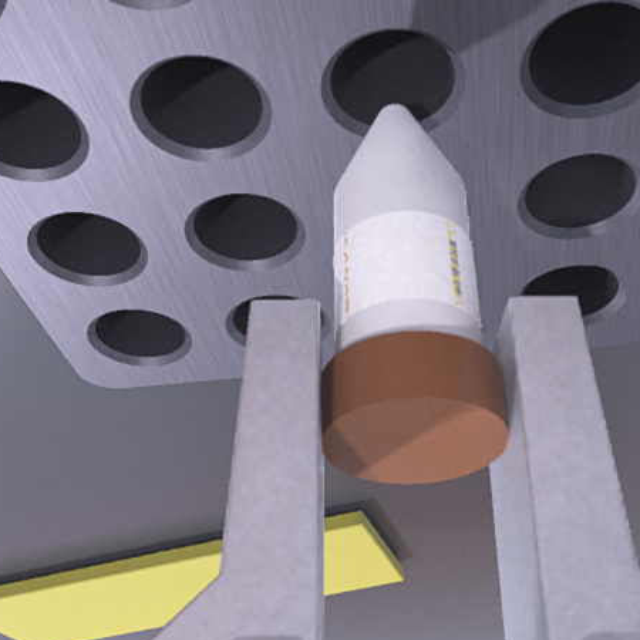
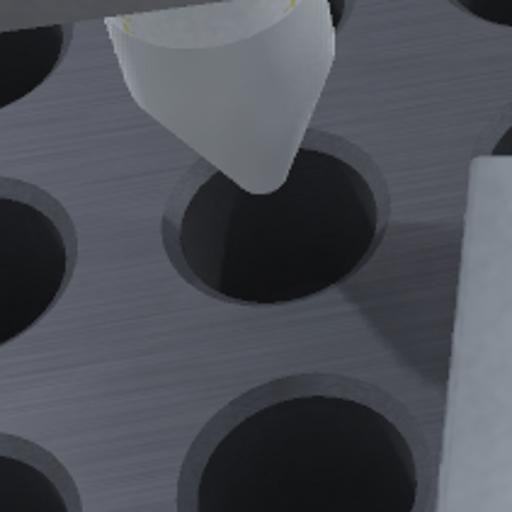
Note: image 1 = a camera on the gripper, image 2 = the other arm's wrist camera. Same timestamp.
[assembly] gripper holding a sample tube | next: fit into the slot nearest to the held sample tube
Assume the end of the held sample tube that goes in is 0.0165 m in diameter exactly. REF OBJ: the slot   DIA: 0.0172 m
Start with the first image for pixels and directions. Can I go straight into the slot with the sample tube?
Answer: Yes. It's lined up and straight, so guide it straight in.

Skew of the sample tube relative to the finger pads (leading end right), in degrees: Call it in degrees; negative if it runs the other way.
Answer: 0
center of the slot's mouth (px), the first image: (393, 88)
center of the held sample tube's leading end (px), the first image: (394, 116)
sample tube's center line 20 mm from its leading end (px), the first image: (401, 231)
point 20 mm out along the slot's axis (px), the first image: (399, 197)
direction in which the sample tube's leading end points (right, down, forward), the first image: [-0.01, -0.83, 0.55]
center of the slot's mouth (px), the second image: (276, 213)
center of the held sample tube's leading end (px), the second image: (262, 175)
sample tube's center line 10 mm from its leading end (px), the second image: (241, 95)
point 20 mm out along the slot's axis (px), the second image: (233, 53)
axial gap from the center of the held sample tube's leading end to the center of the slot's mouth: 5.2 mm
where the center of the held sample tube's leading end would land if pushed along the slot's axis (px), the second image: (273, 213)
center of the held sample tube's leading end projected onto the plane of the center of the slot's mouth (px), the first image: (392, 89)

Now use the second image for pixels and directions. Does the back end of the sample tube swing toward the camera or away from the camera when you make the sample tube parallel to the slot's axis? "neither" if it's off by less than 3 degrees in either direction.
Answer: neither

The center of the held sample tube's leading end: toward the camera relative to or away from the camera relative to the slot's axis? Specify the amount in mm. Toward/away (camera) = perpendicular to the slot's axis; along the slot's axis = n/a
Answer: away, 0.1 mm
